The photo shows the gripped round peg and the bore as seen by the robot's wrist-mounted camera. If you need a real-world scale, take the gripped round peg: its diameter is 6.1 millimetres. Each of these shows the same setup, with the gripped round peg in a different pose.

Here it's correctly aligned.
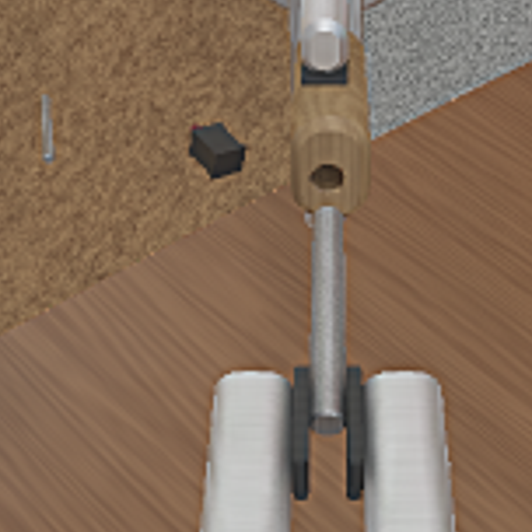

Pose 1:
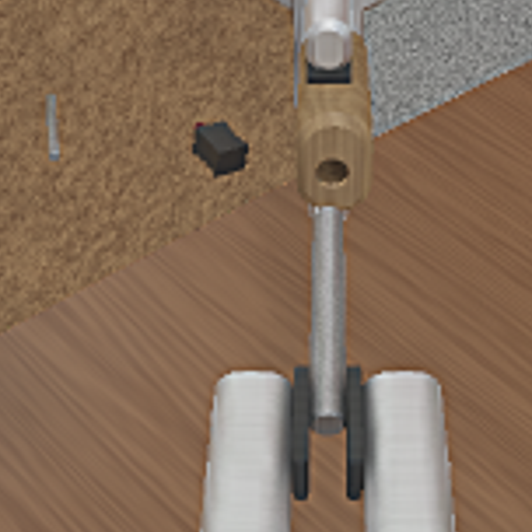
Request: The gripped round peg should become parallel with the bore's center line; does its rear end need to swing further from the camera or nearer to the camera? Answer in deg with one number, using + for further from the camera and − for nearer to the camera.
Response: 0
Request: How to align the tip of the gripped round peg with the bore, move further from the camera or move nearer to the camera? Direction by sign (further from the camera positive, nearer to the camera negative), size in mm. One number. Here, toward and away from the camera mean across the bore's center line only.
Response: 3.3
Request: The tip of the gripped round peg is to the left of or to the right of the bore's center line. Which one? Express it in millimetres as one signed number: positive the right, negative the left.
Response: -0.9
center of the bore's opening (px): (332, 173)
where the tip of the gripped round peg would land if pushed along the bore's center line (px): (328, 160)
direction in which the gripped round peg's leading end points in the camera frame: [0.00, -0.65, 0.76]
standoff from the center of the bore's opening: 20.5 mm

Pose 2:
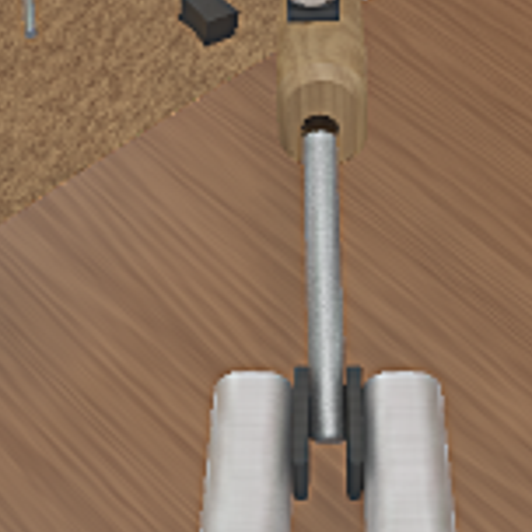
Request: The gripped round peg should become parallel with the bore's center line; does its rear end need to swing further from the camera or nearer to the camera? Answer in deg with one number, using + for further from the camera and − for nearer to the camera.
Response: -20
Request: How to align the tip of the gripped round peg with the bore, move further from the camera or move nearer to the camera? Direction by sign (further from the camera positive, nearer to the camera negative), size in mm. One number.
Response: 2.9
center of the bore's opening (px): (319, 129)
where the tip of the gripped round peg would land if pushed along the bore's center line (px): (319, 118)
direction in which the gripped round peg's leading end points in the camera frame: [-0.03, -0.95, 0.32]
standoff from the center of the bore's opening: 5.2 mm

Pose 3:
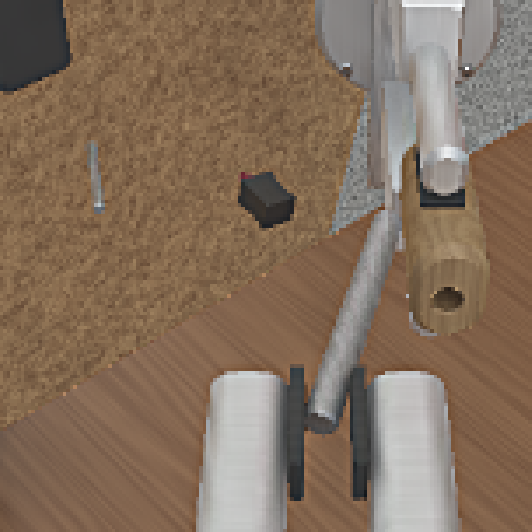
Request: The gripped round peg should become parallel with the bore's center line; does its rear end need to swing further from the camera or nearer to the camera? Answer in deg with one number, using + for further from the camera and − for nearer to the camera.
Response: 2
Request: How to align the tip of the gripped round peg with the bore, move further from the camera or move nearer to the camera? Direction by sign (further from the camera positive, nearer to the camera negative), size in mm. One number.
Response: 25.9
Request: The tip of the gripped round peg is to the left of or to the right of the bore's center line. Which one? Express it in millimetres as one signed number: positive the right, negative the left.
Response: -10.6
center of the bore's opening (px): (447, 300)
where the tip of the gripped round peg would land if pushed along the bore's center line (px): (387, 211)
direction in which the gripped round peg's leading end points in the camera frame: [0.24, -0.63, 0.74]
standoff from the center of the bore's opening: 3.3 mm

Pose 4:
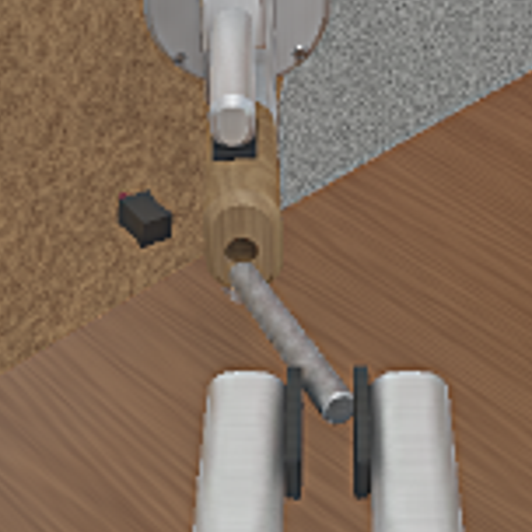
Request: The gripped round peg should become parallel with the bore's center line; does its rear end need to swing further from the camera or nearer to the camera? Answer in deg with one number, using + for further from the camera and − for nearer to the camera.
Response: 13
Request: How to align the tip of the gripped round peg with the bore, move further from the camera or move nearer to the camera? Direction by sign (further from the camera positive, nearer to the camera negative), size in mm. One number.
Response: 1.4
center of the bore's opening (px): (241, 252)
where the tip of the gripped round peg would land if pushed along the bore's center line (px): (241, 247)
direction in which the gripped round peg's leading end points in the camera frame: [-0.36, -0.40, 0.84]
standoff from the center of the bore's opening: 9.9 mm

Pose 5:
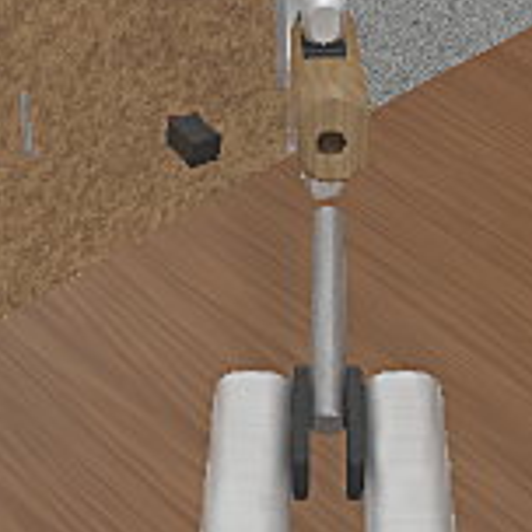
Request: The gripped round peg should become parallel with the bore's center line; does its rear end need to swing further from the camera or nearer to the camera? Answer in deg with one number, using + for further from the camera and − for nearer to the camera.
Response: 0
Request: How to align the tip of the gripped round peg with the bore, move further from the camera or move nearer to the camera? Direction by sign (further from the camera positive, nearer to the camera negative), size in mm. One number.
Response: 1.4
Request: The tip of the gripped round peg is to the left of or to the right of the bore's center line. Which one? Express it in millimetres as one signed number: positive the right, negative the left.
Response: -2.1
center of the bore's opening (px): (331, 144)
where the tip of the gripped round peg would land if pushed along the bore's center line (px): (321, 140)
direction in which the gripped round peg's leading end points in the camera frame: [0.00, -0.65, 0.76]
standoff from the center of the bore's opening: 28.8 mm

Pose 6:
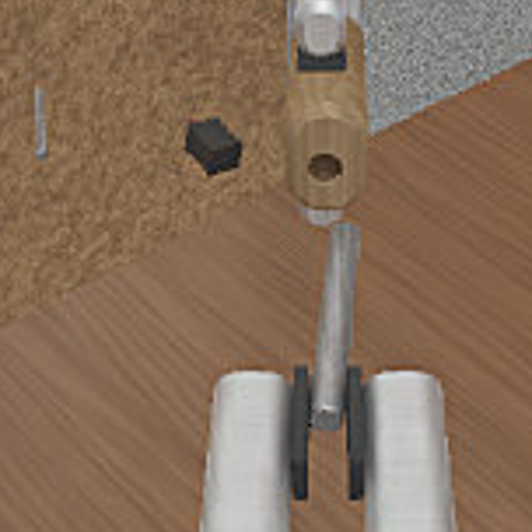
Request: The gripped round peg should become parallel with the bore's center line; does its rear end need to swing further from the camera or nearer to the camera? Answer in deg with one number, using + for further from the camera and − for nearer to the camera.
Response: 5
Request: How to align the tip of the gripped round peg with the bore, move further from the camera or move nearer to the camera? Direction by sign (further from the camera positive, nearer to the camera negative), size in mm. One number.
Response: -12.1
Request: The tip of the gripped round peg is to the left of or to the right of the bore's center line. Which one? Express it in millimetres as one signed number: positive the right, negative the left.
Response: 4.0
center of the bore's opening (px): (324, 168)
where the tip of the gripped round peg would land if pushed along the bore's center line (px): (344, 217)
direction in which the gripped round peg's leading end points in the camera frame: [0.06, -0.59, 0.81]
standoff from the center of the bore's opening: 5.4 mm

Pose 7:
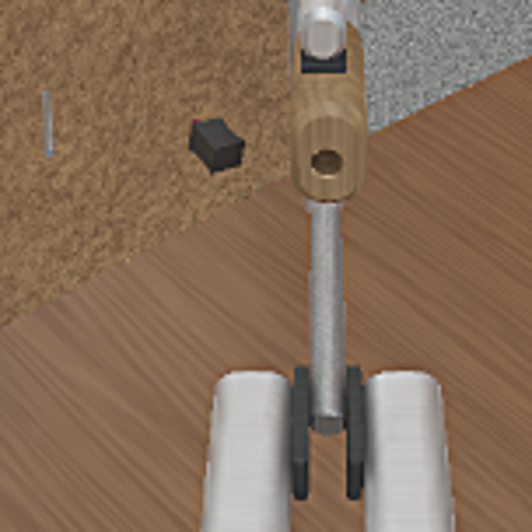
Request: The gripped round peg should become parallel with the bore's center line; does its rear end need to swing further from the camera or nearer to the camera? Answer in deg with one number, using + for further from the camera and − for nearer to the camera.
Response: 0
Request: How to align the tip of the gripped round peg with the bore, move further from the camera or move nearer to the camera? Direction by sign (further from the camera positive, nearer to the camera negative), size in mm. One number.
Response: 0.1
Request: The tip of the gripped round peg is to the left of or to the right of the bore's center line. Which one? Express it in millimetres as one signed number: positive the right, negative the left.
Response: -0.1
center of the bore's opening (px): (326, 163)
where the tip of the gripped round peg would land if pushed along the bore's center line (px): (326, 163)
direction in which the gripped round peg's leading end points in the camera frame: [-0.01, -0.65, 0.76]
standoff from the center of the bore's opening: 19.6 mm
